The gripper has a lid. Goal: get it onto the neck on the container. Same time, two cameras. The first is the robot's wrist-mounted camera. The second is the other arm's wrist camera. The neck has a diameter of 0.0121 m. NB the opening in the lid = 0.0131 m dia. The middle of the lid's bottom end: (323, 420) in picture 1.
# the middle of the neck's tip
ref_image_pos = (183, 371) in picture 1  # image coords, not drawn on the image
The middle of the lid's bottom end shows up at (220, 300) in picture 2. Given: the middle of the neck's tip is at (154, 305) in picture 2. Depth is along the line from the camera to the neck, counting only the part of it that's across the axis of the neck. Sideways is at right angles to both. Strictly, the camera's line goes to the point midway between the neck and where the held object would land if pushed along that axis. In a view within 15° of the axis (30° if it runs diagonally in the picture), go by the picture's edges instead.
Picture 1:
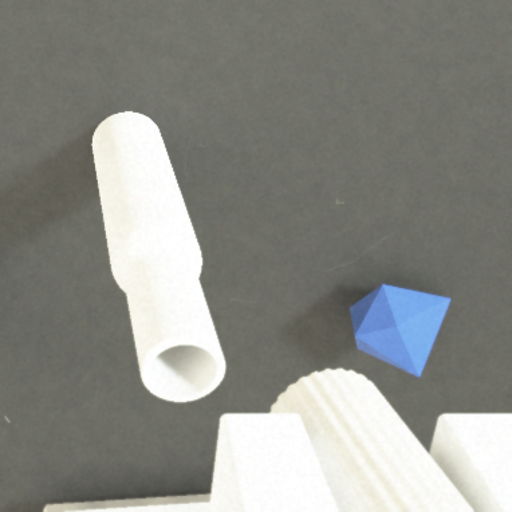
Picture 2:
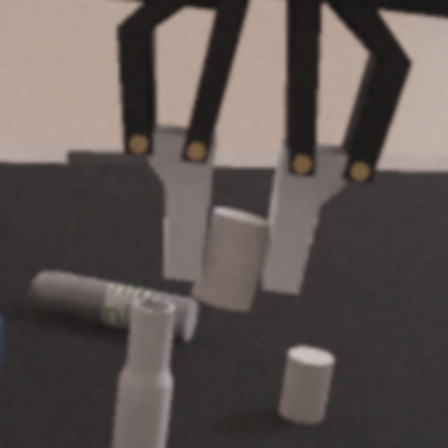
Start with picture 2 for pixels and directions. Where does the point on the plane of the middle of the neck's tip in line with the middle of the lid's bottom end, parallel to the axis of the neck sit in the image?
(218, 317)
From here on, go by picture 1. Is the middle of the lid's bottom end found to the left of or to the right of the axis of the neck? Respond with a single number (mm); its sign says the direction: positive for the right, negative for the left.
16.3
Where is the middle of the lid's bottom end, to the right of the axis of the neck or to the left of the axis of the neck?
Right
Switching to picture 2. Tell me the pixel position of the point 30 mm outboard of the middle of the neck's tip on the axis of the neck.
(165, 203)
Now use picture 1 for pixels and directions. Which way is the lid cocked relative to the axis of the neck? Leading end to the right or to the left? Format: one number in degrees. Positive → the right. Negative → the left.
-9
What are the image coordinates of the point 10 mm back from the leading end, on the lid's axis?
(364, 482)
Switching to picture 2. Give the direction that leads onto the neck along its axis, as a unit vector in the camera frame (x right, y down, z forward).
[-0.11, 0.93, 0.36]
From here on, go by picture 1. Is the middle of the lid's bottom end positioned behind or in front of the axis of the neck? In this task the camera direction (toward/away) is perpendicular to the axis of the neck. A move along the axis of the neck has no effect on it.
Behind
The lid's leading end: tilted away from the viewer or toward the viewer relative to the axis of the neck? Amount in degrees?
2° away
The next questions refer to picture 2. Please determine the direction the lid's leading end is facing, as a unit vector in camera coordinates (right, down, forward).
[-0.25, 0.93, 0.28]
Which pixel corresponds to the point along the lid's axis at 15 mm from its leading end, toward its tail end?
(234, 249)
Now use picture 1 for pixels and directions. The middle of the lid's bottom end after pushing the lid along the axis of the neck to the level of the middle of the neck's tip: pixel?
(310, 390)
